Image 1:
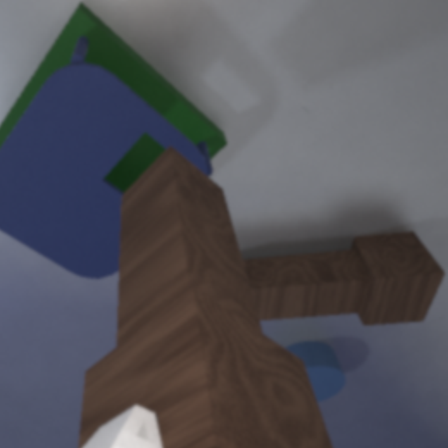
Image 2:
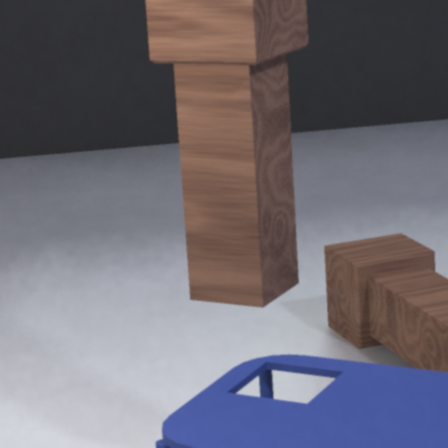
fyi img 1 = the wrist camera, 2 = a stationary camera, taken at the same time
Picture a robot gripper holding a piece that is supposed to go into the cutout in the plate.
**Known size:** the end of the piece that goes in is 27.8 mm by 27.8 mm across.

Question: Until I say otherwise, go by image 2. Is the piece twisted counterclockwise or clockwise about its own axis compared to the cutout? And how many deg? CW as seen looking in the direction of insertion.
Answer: 0 degrees
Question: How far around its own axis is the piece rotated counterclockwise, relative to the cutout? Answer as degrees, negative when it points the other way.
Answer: 0
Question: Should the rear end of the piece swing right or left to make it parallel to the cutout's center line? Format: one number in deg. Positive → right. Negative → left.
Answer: 0
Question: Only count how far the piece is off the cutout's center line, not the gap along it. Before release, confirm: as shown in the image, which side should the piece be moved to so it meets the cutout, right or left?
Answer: Right
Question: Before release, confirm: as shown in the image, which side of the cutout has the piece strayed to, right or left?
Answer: Left
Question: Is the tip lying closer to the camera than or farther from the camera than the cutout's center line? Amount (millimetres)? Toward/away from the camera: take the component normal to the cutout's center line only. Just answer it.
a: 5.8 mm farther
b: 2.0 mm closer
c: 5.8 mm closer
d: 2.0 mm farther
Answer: a
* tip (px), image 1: (171, 192)
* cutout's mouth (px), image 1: (148, 176)
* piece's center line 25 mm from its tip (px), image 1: (176, 230)
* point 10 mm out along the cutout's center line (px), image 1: (148, 188)
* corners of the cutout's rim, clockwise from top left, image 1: (145, 131), (195, 173), (150, 215), (101, 180)
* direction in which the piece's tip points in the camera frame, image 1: [0.01, -0.68, 0.73]
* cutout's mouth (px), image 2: (285, 381)
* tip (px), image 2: (245, 291)
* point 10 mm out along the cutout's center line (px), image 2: (284, 354)
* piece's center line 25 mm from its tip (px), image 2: (240, 221)
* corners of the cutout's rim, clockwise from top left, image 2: (226, 392), (266, 361), (343, 371), (307, 403)
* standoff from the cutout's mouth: 31.5 mm
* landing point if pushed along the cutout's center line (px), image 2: (250, 377)
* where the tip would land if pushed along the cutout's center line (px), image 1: (167, 155)
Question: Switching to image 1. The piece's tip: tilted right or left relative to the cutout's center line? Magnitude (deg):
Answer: 0 degrees
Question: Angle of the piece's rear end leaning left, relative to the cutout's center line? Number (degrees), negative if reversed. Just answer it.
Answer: 0
